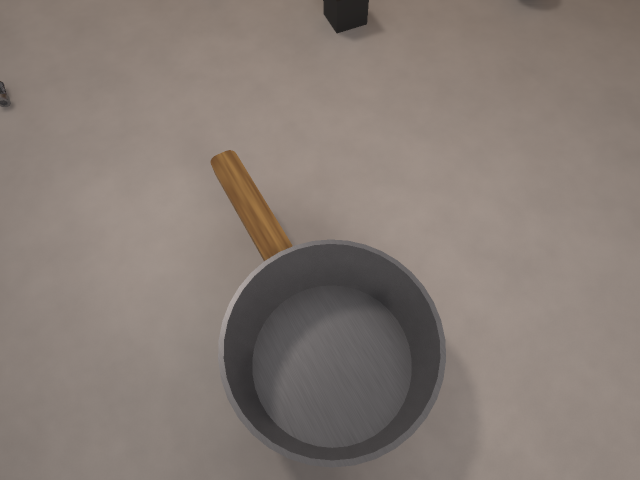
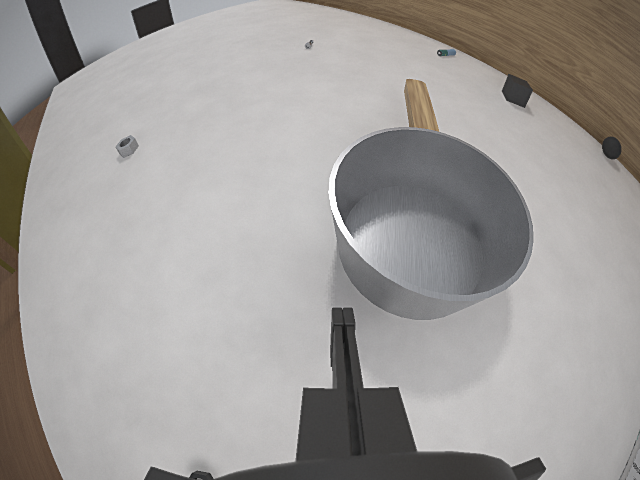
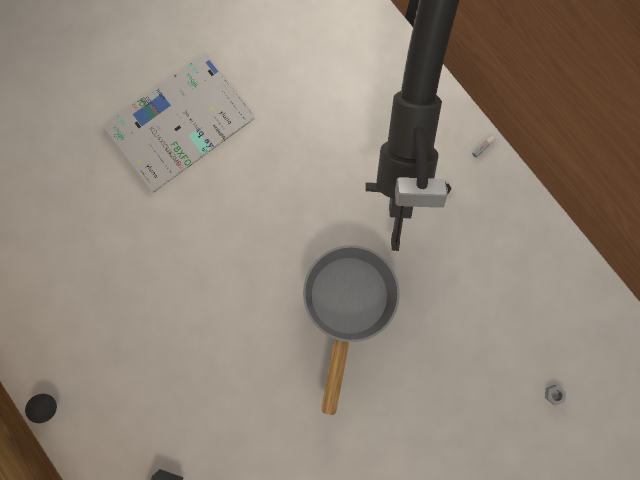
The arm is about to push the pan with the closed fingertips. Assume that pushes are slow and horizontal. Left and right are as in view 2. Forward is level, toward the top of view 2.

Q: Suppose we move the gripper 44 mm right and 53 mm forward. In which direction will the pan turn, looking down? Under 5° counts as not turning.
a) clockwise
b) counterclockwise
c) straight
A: c
